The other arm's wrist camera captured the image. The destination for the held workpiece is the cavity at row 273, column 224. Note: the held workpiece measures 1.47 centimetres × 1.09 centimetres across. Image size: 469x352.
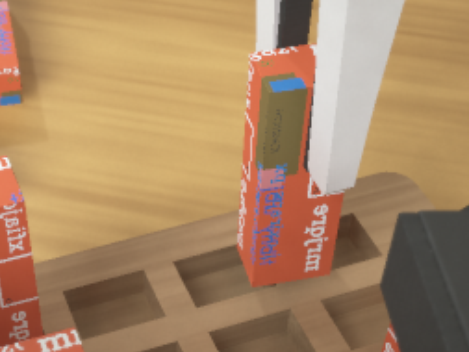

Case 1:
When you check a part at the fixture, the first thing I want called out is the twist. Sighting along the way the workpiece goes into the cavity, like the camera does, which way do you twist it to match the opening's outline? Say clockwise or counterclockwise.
counterclockwise
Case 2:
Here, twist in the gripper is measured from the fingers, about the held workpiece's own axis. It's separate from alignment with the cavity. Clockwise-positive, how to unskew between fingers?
-6°
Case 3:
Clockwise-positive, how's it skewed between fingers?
+6°
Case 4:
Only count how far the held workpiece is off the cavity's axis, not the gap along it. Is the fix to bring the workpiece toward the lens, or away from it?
Toward the lens, 3 mm.
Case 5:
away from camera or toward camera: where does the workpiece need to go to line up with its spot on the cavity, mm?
toward camera, 3 mm
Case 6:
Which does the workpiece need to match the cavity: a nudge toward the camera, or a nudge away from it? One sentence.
It needs a nudge toward the camera.
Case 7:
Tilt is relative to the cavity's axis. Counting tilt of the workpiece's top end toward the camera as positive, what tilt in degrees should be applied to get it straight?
2°
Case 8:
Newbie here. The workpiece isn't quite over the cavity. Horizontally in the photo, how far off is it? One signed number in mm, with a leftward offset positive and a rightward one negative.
-11 mm
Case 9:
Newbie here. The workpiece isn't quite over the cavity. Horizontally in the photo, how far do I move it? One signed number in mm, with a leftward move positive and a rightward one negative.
+11 mm
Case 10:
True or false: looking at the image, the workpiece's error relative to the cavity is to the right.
True
